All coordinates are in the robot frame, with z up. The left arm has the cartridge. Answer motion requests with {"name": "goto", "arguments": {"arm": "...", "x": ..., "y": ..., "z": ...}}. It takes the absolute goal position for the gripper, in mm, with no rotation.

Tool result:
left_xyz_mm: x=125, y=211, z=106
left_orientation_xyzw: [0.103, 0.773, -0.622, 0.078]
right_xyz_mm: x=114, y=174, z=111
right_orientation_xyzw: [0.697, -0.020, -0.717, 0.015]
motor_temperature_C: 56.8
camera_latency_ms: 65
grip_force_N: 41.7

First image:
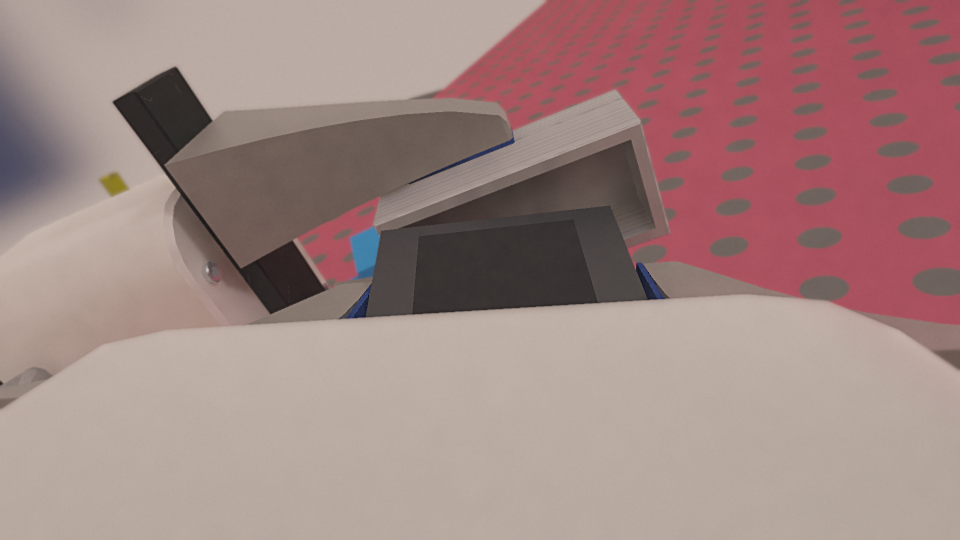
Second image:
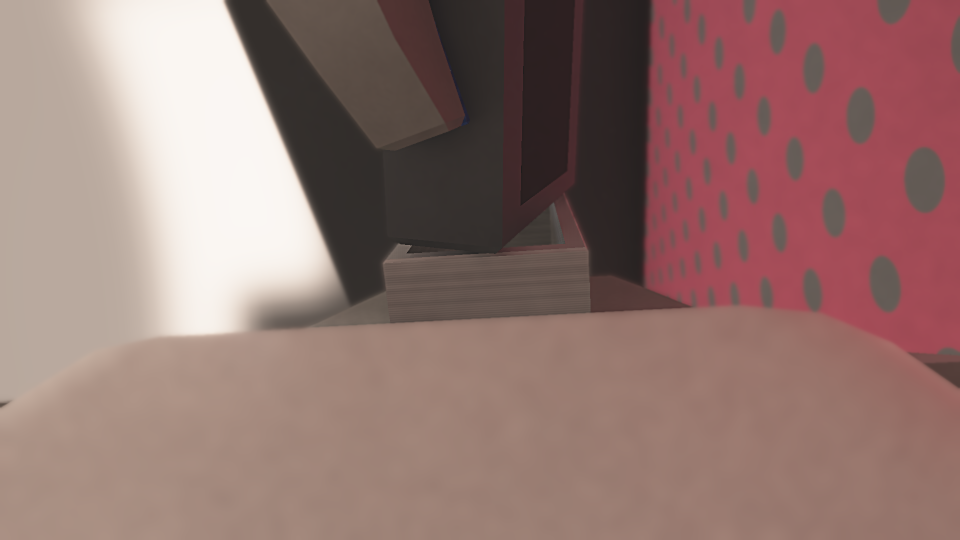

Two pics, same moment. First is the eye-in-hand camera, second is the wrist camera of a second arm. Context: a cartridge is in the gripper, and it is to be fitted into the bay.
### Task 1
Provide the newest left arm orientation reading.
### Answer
[0.103, 0.773, -0.622, 0.078]
